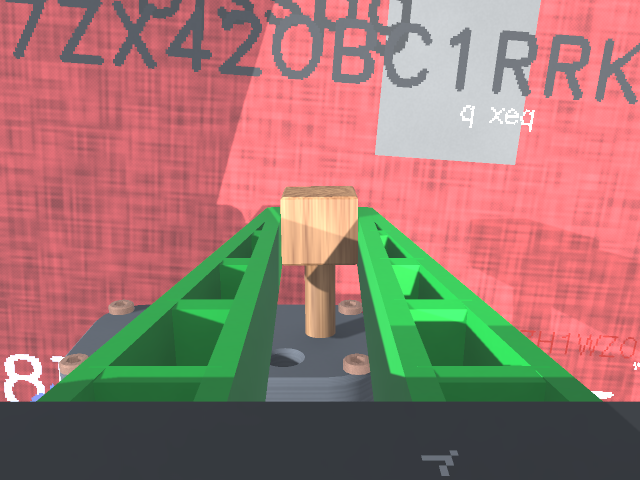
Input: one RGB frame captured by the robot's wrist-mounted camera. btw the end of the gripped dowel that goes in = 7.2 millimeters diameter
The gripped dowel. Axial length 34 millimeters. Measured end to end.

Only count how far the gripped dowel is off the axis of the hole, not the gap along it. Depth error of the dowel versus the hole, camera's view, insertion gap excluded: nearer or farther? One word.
farther
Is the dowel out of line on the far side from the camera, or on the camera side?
On the far side from the camera, 10 mm.
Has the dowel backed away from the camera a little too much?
Yes
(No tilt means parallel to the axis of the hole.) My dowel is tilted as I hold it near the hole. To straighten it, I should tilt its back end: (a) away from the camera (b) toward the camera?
b
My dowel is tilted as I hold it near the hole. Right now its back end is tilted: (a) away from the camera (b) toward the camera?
a
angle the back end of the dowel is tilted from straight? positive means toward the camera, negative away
-2°
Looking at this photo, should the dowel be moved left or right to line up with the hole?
It should be moved left.
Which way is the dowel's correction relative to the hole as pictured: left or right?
Left
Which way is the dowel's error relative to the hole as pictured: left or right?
Right
